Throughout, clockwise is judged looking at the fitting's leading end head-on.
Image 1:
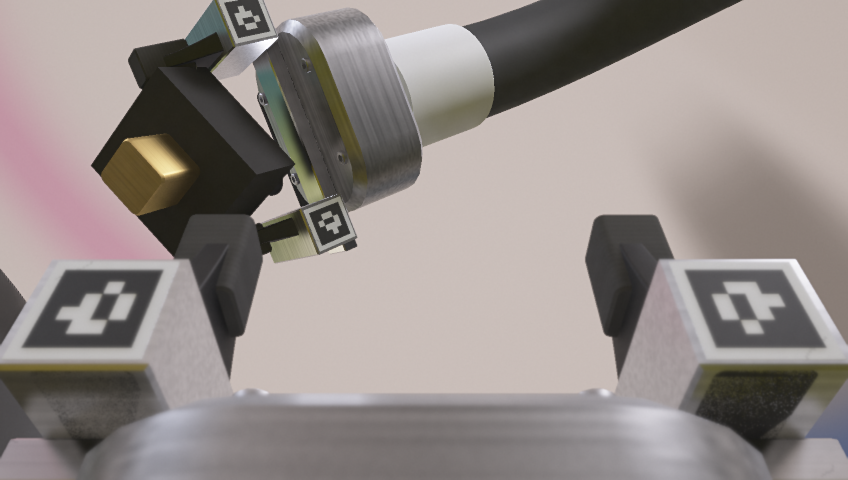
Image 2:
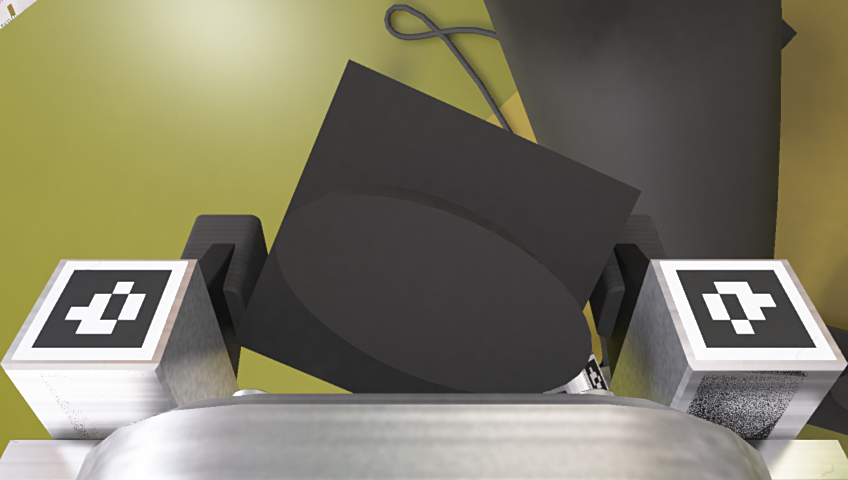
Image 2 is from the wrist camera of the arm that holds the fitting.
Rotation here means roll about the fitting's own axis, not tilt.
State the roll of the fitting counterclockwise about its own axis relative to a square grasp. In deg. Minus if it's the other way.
23.8
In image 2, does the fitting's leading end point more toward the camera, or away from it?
away
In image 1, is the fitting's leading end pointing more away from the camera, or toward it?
toward
